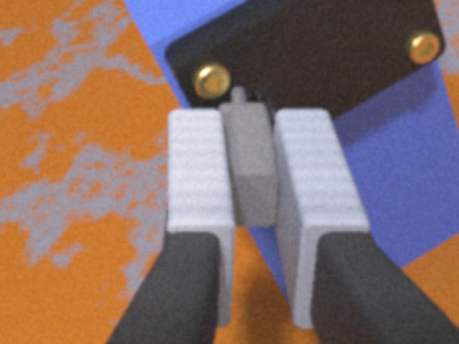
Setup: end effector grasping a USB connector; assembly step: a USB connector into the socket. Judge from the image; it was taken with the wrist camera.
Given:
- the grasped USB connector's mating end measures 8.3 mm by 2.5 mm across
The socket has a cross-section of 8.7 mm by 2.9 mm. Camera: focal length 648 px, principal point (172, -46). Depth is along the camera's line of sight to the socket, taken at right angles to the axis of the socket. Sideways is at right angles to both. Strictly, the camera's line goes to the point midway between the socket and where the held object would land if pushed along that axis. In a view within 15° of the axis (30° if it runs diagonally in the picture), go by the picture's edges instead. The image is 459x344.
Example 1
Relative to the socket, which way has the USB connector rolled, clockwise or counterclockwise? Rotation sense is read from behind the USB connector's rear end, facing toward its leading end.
clockwise
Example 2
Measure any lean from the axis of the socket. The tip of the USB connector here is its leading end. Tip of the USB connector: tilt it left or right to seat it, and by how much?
Left by 14.5°
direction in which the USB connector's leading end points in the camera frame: [0.00, -0.37, 0.93]
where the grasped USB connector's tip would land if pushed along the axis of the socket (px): (234, 100)
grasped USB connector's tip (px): (237, 105)
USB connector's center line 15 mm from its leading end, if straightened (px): (271, 154)
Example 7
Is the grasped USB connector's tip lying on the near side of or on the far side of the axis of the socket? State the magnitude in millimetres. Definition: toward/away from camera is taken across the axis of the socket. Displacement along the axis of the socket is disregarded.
5 mm to the near side
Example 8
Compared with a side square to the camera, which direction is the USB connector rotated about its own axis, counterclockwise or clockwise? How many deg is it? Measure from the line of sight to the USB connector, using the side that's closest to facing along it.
9.8° clockwise
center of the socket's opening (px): (262, 104)
